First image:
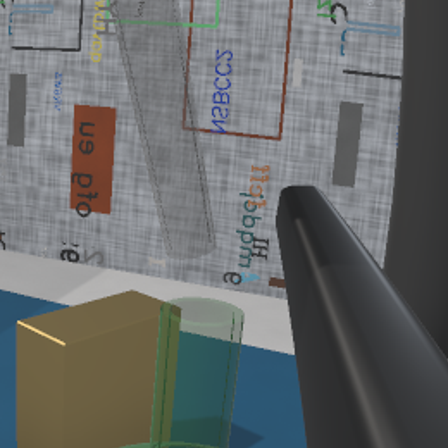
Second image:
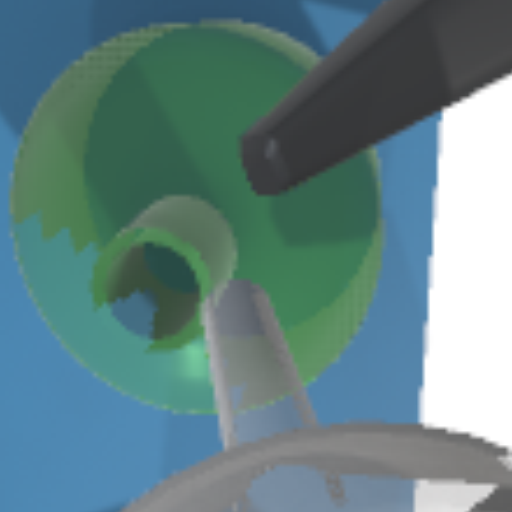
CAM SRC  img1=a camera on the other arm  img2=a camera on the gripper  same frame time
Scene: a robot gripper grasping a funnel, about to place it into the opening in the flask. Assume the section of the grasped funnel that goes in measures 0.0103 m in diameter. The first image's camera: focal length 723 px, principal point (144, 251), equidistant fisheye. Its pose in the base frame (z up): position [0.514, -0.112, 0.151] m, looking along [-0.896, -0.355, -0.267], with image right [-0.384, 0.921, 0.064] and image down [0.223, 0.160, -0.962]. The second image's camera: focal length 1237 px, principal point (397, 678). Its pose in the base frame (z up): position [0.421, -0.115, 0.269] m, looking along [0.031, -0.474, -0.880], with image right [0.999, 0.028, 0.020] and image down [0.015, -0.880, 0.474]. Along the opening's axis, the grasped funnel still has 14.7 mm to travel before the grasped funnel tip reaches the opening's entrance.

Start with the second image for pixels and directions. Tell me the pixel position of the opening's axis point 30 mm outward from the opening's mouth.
(109, 348)

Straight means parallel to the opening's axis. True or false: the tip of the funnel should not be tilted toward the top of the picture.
True

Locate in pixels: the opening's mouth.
(152, 291)

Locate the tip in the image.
(236, 312)

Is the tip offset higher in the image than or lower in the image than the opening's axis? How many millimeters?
0 mm

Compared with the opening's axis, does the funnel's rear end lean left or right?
Right

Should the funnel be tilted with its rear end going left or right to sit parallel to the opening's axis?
Left

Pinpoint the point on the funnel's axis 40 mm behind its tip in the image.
(285, 488)

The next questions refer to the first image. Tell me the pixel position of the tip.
(191, 249)

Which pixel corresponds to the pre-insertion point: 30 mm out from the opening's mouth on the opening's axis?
(216, 148)

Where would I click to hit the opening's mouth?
(202, 311)

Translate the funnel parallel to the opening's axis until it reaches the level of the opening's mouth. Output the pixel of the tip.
(184, 333)

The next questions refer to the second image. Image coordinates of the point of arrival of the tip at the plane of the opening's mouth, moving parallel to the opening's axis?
(247, 288)

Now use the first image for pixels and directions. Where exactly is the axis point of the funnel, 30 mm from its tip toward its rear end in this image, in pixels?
(156, 66)

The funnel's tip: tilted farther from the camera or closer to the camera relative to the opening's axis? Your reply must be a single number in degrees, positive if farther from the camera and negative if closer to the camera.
8
